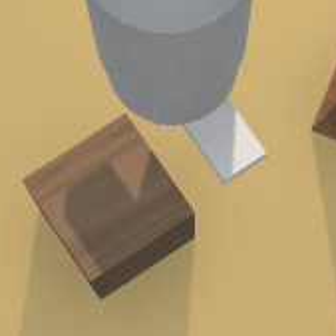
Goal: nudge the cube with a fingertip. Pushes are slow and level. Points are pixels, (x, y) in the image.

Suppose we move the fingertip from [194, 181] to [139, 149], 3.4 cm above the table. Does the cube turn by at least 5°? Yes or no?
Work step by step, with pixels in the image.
In the image, it goes mostly left.
The center of mass is at [112, 210].
The push's line passes above the center of mass.
Pushing left, above the center of mass, turns it counterclockwise.
Answer: Yes
